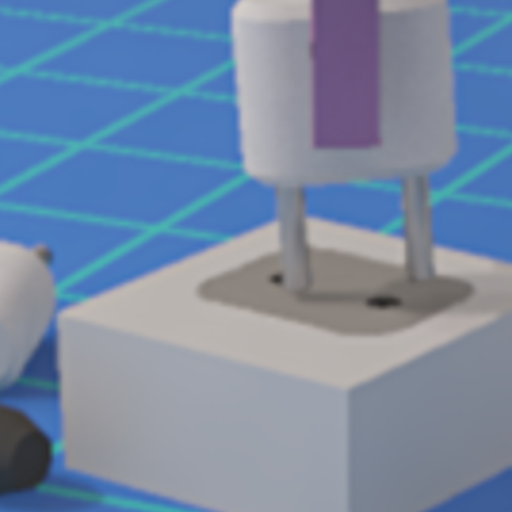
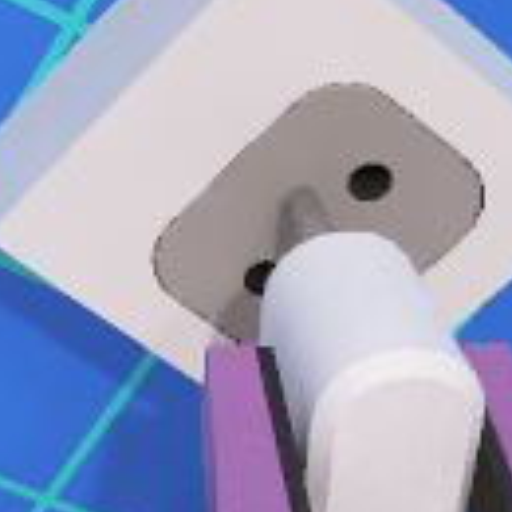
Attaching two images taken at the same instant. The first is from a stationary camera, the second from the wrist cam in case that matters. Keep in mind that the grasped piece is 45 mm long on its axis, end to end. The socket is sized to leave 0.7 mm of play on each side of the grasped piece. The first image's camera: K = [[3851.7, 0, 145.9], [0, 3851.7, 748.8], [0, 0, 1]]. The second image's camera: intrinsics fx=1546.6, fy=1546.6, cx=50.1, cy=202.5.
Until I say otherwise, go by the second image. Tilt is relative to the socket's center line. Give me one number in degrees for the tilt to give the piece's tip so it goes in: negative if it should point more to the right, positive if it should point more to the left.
-4.6°
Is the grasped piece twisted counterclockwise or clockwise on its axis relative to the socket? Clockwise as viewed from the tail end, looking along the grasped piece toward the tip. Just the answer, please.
Counterclockwise
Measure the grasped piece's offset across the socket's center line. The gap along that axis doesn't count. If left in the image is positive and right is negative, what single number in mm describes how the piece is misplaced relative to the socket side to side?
+3.9 mm
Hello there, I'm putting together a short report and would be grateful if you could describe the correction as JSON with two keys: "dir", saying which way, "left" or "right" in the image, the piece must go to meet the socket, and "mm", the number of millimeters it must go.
{"dir": "right", "mm": 3.9}
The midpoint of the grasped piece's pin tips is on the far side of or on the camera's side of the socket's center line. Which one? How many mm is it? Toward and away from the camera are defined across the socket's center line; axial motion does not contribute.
Far side, 2.6 mm
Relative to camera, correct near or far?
Near
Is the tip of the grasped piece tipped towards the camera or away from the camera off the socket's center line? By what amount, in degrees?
Away, 1.8°
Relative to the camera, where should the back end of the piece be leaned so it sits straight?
Away from the camera
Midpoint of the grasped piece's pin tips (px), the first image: (359, 284)
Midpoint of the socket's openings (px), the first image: (334, 290)
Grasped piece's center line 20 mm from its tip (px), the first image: (350, 156)
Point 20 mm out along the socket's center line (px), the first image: (333, 165)
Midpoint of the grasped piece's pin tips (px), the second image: (294, 263)
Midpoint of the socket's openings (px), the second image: (316, 231)
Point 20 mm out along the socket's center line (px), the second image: (345, 323)
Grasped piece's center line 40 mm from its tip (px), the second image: (380, 456)
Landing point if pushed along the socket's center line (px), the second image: (292, 255)
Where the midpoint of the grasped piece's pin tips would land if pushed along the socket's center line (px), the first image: (359, 296)
